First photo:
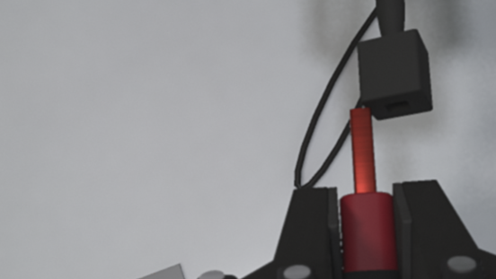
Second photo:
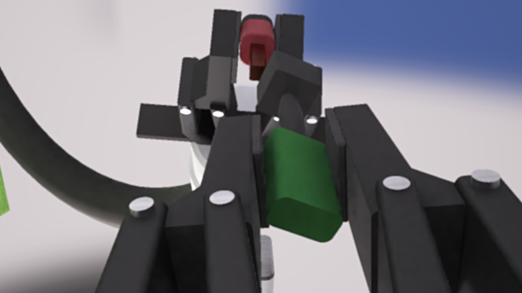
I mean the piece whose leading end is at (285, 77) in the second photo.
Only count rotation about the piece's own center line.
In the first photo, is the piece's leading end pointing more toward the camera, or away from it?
toward
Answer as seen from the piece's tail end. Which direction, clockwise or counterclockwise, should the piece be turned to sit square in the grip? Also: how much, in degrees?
counterclockwise, 29°
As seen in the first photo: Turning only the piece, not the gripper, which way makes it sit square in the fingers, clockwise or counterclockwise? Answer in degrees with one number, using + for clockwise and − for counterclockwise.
29
